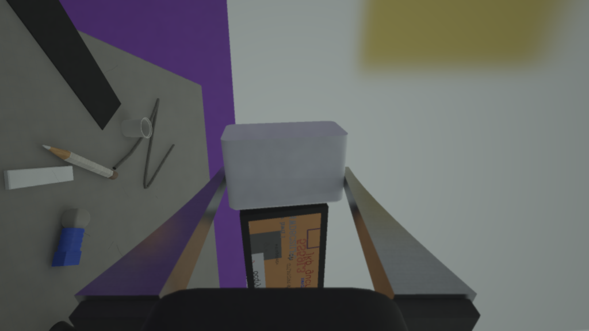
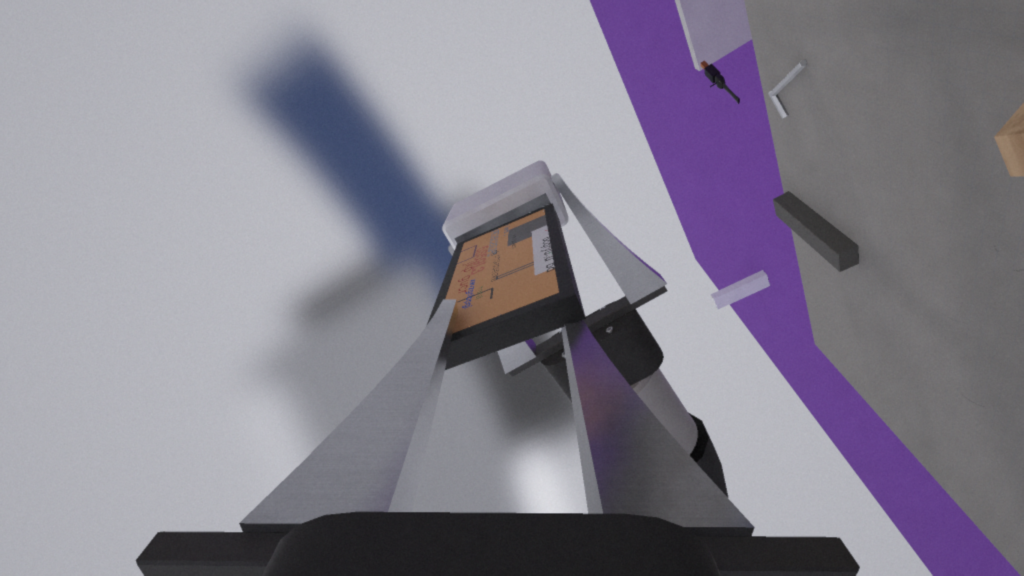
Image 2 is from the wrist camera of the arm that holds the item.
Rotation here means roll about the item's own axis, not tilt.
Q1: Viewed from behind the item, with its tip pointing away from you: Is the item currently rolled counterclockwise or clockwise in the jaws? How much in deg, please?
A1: Counterclockwise, 23.7 degrees

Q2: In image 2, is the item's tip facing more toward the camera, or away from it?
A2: Away

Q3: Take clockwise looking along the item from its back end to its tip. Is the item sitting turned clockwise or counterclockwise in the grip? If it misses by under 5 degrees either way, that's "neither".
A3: Counterclockwise

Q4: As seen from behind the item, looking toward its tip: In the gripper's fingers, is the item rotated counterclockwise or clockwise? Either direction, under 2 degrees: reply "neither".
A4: Counterclockwise

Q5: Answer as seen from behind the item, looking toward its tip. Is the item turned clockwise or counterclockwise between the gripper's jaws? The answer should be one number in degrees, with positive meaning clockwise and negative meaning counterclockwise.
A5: -23.7
